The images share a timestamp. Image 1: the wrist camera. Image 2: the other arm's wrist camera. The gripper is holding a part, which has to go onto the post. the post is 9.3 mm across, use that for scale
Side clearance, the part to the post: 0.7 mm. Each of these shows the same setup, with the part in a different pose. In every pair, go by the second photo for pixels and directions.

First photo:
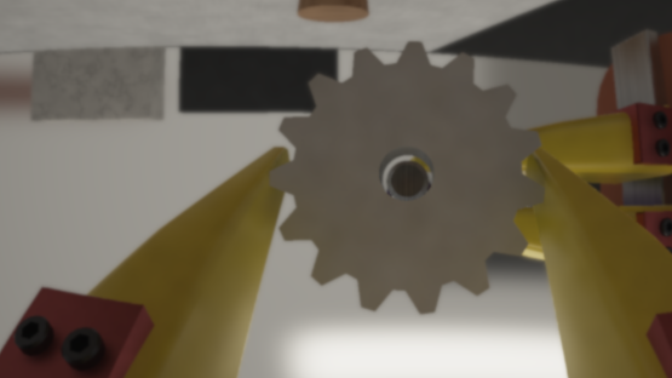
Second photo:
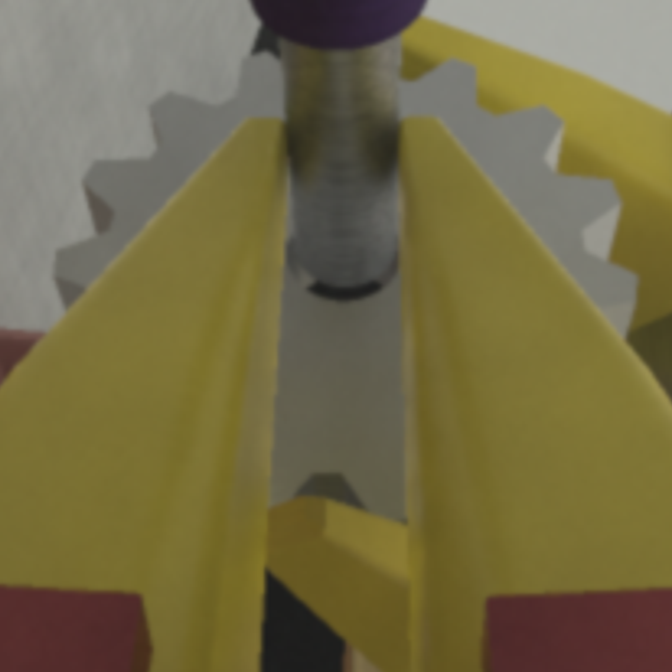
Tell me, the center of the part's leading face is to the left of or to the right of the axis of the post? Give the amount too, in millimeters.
left, 0.1 mm

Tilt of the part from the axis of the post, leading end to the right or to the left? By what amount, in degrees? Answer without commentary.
0°
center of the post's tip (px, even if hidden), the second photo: [345, 251]

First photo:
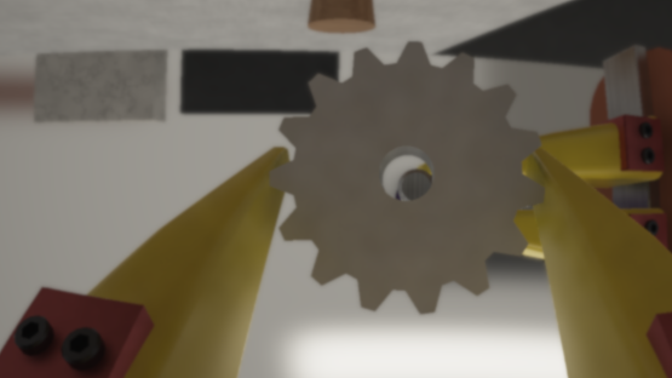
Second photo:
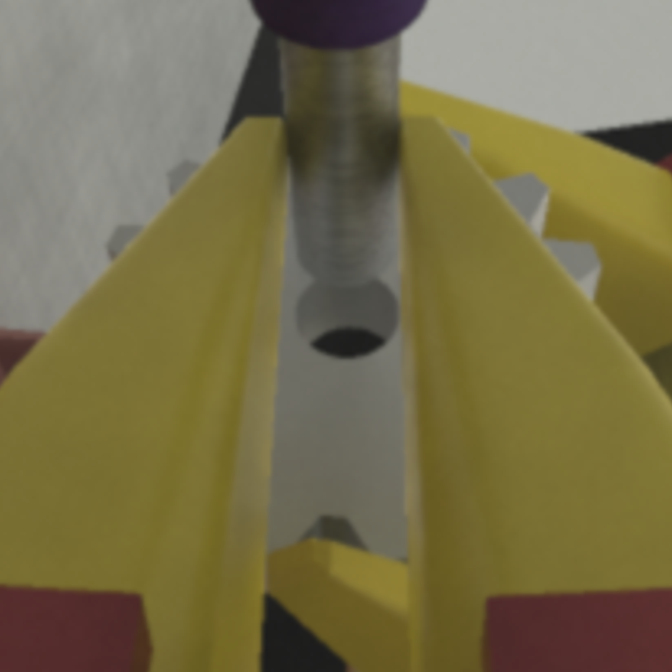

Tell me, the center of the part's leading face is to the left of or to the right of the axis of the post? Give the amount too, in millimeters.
0.0 mm

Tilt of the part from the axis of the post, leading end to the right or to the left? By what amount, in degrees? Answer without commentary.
0°
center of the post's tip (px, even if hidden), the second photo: [345, 251]

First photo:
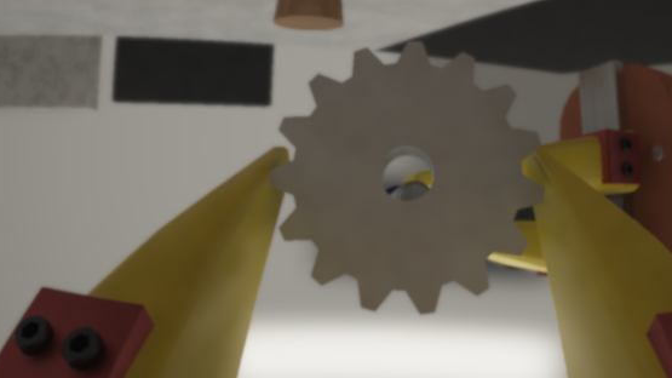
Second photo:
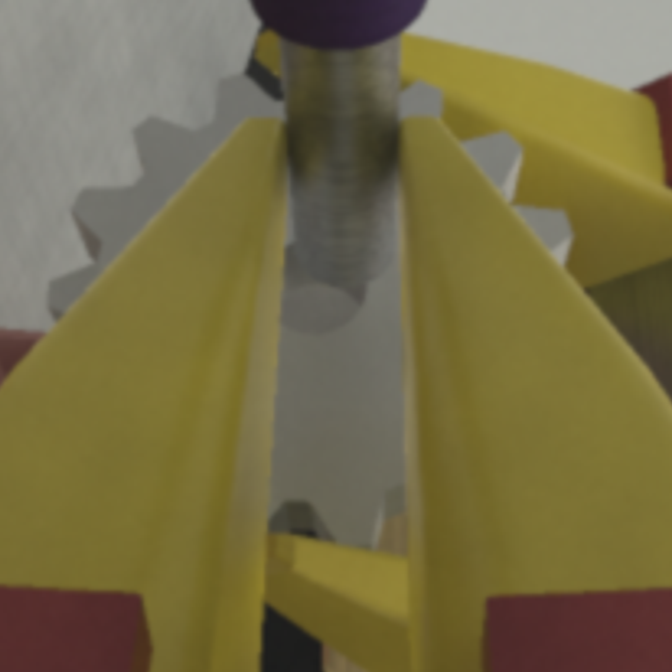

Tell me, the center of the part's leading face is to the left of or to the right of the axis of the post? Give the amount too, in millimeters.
left, 3.2 mm
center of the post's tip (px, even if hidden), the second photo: [345, 251]
